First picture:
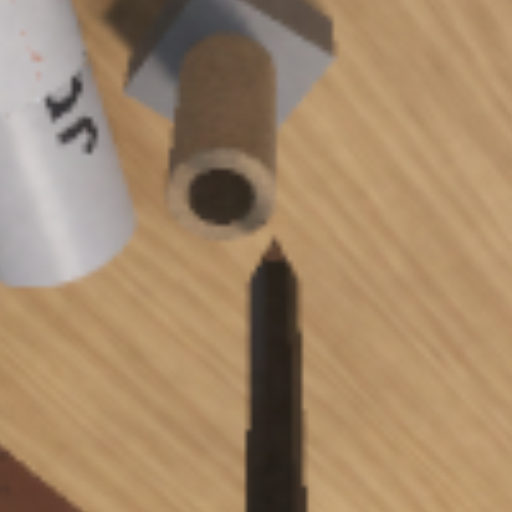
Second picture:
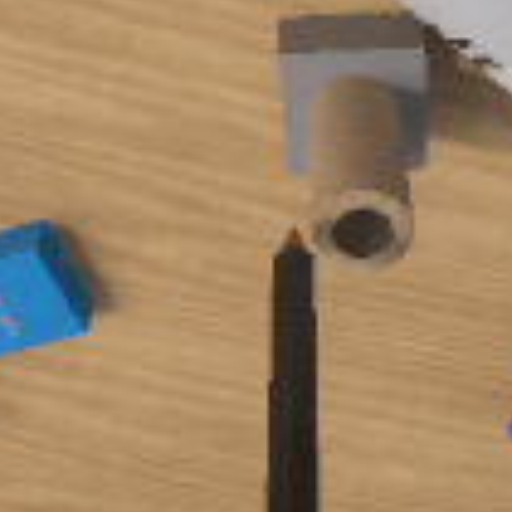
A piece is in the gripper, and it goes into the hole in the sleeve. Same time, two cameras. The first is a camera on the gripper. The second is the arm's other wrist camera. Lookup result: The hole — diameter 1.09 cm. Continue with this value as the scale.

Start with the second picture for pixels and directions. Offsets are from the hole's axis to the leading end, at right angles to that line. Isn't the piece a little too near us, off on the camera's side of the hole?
Yes

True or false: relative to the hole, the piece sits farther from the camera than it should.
False

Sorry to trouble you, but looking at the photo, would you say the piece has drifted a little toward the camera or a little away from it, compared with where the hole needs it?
toward

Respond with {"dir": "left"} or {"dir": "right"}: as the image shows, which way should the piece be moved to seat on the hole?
{"dir": "right"}

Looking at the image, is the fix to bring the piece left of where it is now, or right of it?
The fix is to bring it right.

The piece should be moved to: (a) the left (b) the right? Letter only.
b
